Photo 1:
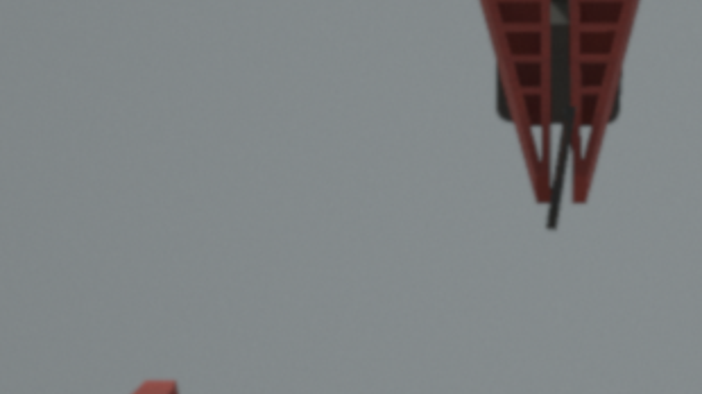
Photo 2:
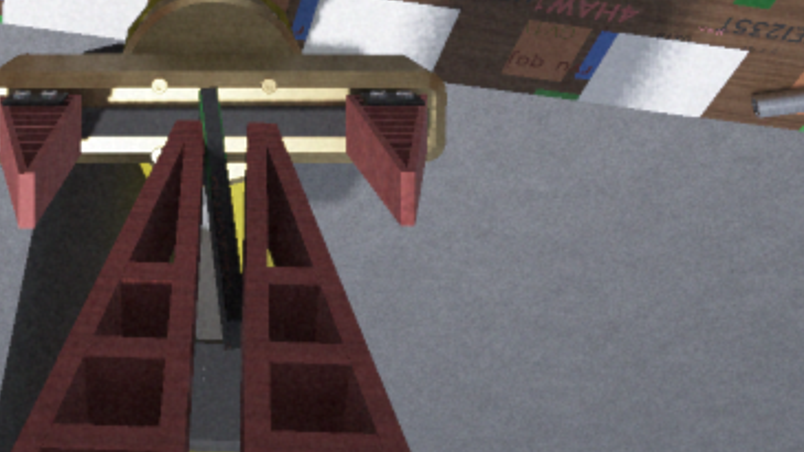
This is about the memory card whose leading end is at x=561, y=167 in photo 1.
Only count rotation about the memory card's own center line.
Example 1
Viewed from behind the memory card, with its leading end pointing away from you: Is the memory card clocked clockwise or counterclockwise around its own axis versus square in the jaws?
Counterclockwise

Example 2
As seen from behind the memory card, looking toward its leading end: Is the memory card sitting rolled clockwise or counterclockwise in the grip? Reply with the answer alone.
Counterclockwise

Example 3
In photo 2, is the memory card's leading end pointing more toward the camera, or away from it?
Away
